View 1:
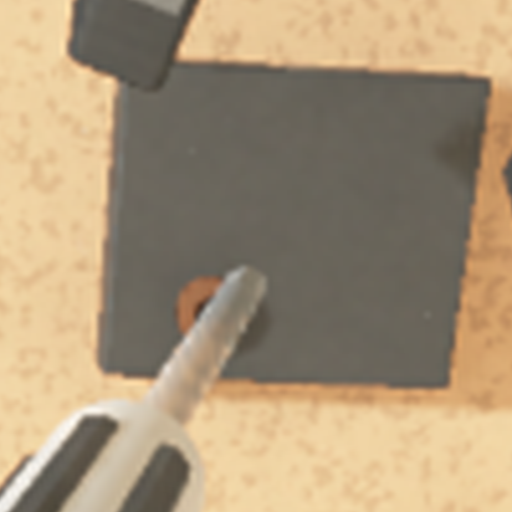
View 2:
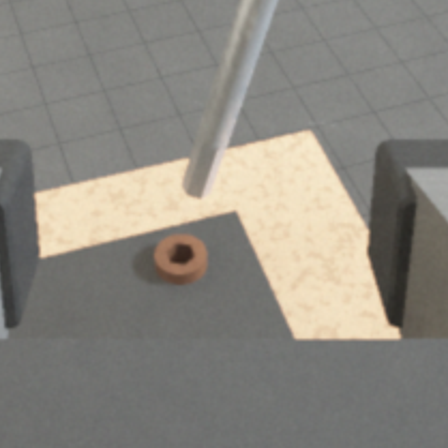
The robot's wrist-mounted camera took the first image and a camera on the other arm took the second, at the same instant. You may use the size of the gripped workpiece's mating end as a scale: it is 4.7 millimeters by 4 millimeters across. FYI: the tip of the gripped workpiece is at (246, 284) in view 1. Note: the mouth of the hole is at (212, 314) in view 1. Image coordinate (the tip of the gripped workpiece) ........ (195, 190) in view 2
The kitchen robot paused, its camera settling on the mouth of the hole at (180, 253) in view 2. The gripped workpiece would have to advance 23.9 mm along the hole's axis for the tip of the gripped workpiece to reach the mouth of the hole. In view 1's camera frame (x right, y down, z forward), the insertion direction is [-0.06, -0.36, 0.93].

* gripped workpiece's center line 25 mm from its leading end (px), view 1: (219, 327)
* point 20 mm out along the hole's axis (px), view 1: (239, 344)
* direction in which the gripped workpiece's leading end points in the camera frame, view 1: [0.24, -0.37, 0.90]
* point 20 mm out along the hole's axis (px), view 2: (176, 173)
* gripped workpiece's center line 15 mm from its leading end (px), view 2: (221, 111)
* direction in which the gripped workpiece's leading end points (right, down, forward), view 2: [-0.25, 0.73, 0.63]
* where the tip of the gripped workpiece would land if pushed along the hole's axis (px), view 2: (197, 288)
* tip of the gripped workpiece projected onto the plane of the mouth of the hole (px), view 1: (213, 252)

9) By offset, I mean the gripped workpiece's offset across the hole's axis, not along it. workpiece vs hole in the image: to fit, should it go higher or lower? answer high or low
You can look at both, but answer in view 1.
low

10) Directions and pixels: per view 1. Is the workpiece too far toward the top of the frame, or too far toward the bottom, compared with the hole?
Too far toward the top

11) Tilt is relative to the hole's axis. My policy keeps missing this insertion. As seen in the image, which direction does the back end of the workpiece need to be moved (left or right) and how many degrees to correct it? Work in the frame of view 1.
Right, 17 degrees

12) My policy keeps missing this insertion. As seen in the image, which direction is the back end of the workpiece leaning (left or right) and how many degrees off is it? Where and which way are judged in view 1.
Left, 17 degrees

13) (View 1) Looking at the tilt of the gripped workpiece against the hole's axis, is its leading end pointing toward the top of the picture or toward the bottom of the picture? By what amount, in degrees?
1 degree up

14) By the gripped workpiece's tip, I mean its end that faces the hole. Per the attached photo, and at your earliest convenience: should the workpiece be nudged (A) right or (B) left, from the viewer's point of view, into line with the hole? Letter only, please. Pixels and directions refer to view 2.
B
